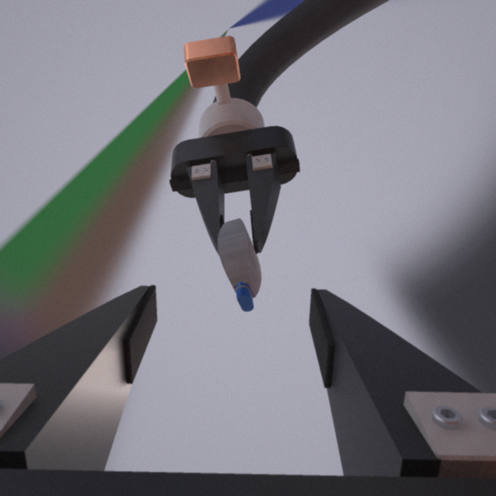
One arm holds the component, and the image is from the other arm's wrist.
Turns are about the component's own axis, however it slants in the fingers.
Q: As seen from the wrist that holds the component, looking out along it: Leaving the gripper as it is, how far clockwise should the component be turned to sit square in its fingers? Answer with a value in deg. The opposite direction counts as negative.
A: -7
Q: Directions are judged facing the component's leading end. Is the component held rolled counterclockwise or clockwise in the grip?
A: Counterclockwise
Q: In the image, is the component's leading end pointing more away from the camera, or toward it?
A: Toward
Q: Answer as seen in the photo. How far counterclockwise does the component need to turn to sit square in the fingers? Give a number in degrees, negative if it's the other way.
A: -7
